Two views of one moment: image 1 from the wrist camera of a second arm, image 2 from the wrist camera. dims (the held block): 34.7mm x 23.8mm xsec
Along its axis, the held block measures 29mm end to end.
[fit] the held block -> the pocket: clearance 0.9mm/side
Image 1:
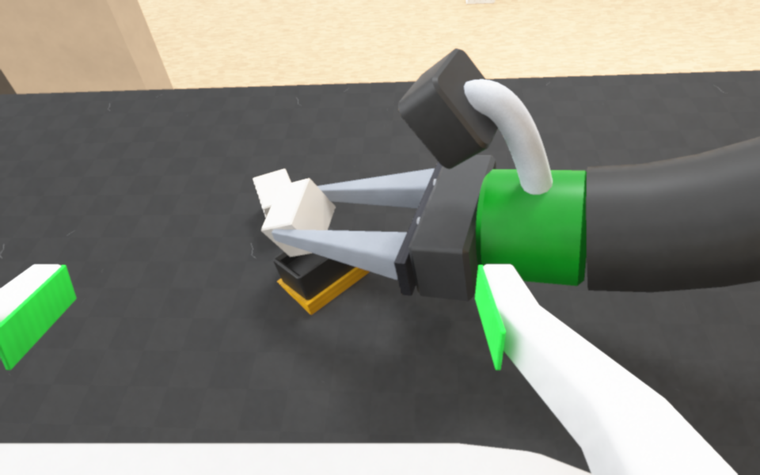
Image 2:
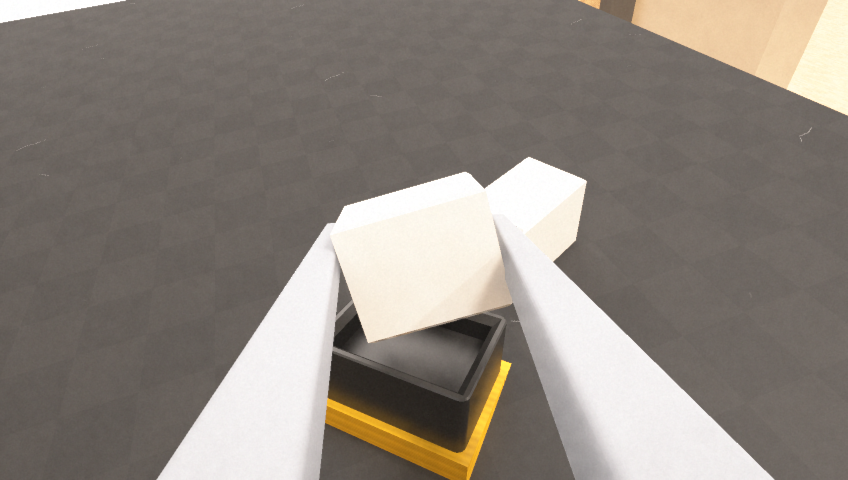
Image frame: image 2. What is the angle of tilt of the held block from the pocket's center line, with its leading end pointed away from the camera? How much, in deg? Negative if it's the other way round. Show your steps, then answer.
If it were straight, the held block would be seen about 52° from end-on
It's seen about 65° from end-on
Its rear end leans 65 - 52 = 13° away from the camera, so its leading end points towards the camera
=> -13

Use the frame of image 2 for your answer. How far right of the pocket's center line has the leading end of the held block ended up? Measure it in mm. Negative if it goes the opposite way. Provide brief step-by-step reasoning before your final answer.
Leading end at [437, 304], pocket at [412, 329]
Gap along the axis ≈ 8.7 mm
Pushed straight in, it lands at [436, 330]
Its miss has a component of 23.9 px right
Scale that way ≈ 3.75 px/mm
Offset = 23.9 / 3.75 = 6.4 mm
=> 6.4

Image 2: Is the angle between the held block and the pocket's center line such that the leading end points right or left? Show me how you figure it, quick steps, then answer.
Leading end at [437, 304]
20 mm back along its center line: [415, 232]
If it were straight, that would be at [439, 237]
The difference has a component of 23.6 px left
At about 4.18 px/mm, that's 23.6 / 4.18 = 5.6 mm
Its rear end leans asin(5.6 / 20) = 16° that way, so its leading end points right
=> Right

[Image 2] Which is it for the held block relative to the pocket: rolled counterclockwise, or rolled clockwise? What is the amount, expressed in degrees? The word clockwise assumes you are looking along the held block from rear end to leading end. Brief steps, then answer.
Across its leading end, its midline runs from [375, 321] to [498, 287]
Matched to the pocket, that would run from [384, 305] to [497, 303]
So it's rolled about 30° counterclockwise
=> 30 degrees counterclockwise

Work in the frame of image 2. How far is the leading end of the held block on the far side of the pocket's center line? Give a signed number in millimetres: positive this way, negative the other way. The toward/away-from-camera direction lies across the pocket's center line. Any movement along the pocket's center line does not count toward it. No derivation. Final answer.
-0.3
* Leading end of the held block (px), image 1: [314, 232]
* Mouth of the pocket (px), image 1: [312, 249]
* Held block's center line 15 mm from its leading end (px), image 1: [299, 217]
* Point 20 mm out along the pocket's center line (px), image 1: [302, 223]
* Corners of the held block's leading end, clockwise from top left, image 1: [308, 214], [334, 208], [320, 251], [292, 256]
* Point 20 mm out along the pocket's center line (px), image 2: [412, 266]
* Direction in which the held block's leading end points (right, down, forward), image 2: [0.27, 0.92, 0.29]
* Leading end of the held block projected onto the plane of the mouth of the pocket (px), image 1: [318, 243]

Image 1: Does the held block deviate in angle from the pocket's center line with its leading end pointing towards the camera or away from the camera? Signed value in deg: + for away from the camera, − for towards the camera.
4
